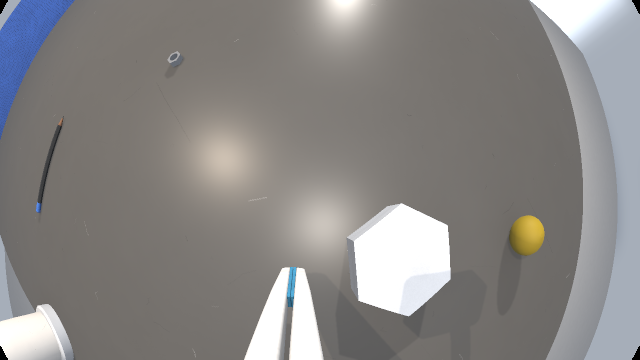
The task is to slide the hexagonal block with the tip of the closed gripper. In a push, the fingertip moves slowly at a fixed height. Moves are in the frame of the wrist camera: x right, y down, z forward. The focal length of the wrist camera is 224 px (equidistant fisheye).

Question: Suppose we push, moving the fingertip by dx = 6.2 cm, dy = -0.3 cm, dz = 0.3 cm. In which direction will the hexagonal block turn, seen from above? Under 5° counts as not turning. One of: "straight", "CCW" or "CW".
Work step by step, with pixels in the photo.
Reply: The push goes from [293, 272] to [402, 262].
In the photo, it goes mostly right.
The center of mass is at [399, 259]. Projected to the push's height, it's at [404, 261].
The push's line passes through the center of mass.
Pushing right, through the center of mass, slides it with almost no turn.
Answer: straight
